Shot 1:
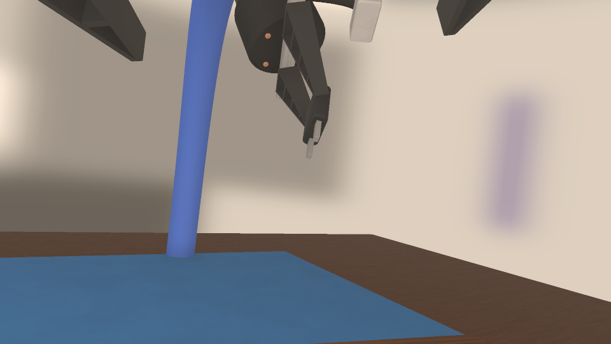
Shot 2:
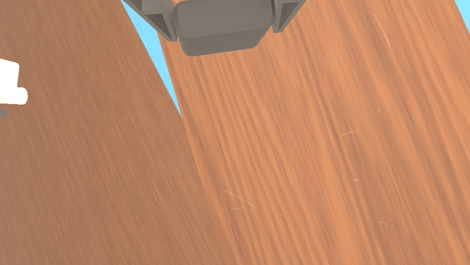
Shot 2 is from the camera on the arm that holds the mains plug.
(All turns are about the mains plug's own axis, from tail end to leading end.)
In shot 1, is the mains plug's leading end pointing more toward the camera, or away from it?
Toward
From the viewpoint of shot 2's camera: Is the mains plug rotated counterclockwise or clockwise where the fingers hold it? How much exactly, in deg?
Counterclockwise, 4 degrees
